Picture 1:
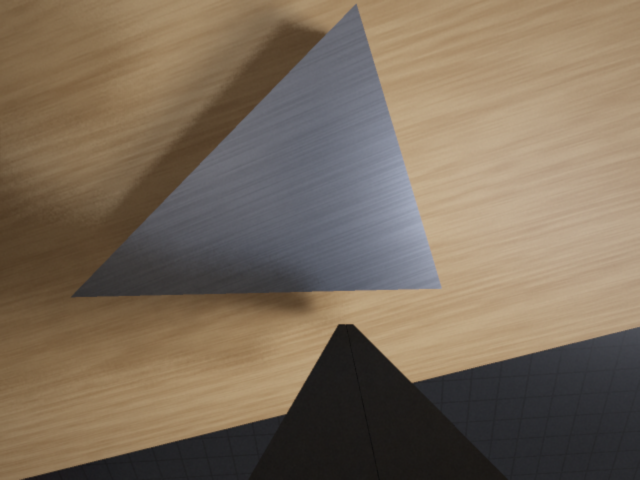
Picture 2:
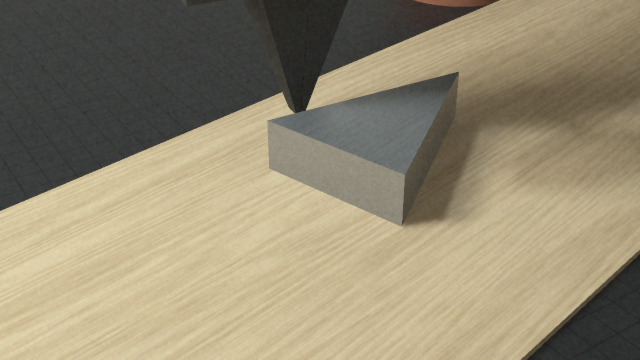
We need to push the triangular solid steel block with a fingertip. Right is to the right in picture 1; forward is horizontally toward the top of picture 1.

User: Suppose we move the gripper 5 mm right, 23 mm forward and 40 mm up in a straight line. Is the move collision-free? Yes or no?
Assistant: Yes
